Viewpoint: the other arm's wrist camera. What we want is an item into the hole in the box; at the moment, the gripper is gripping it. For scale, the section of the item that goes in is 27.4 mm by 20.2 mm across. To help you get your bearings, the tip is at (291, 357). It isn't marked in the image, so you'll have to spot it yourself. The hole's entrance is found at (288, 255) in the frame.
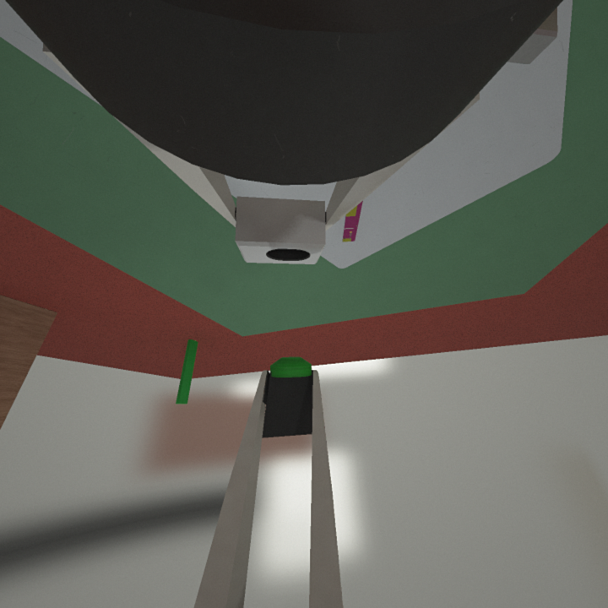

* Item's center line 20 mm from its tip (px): (291, 389)
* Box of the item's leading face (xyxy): [281, 356, 301, 358]
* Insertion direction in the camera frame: [-0.01, -0.99, 0.13]
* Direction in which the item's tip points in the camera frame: [-0.02, -0.99, 0.15]
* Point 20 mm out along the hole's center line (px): (288, 283)
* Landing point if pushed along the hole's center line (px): (291, 255)
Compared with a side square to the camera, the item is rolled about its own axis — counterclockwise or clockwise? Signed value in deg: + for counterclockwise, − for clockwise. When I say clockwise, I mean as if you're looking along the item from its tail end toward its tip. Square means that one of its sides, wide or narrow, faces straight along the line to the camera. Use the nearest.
-5
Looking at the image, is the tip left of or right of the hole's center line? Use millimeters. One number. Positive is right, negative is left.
2
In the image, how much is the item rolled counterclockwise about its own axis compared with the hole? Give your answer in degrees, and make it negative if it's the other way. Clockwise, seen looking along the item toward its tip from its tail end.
-2
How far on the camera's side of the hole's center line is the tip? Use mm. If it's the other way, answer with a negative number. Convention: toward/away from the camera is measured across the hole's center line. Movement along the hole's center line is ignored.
0
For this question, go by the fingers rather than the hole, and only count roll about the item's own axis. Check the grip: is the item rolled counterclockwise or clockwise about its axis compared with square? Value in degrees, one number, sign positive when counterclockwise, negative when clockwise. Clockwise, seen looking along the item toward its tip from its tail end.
-15
